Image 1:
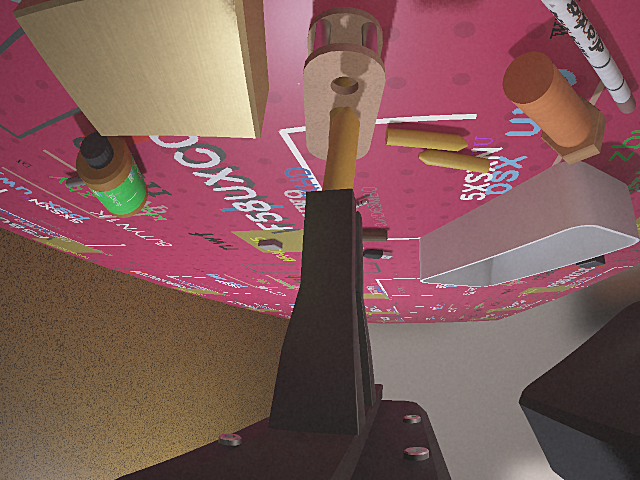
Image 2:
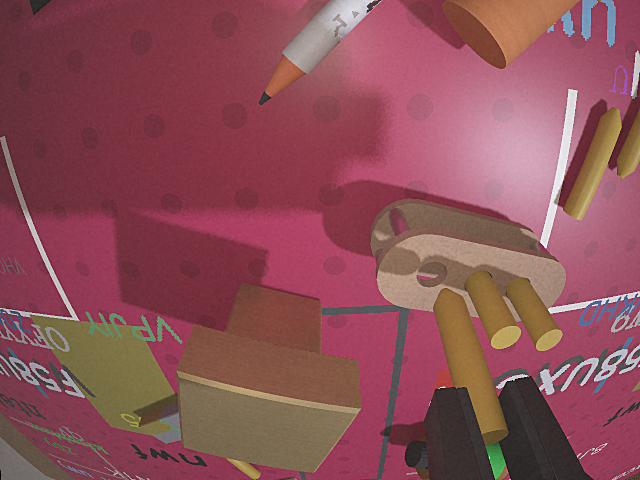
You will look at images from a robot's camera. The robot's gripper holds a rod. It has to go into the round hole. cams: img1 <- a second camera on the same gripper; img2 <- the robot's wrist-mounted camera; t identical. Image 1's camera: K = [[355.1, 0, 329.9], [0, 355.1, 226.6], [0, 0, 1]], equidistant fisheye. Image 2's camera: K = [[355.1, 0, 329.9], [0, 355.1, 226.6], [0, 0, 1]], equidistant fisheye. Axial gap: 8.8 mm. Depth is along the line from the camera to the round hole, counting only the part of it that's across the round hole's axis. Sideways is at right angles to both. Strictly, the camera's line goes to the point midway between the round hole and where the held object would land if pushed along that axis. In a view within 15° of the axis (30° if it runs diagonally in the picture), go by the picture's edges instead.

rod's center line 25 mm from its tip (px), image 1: (338, 180)
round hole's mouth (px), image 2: (432, 274)
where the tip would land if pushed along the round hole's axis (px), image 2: (436, 271)
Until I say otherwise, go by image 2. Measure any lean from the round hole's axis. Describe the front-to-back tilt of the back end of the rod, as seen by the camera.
Leaning away from the camera
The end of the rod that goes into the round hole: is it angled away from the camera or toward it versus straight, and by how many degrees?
Toward the camera, 4°
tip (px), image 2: (444, 291)
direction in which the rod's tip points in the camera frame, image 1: [0.12, -0.94, 0.31]
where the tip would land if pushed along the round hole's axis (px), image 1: (348, 88)
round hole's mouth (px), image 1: (344, 86)
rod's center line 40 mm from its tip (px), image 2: (486, 432)
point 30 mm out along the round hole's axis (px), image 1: (342, 166)
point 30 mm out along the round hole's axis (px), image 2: (461, 355)
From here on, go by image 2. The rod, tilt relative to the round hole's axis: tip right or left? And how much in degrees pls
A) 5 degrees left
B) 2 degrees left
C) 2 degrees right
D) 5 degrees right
C
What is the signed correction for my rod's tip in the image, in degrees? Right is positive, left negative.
-2°
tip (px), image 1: (347, 109)
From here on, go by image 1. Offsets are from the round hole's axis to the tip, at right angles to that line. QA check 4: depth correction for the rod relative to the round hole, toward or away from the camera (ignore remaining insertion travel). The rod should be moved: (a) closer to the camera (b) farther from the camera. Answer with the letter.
a
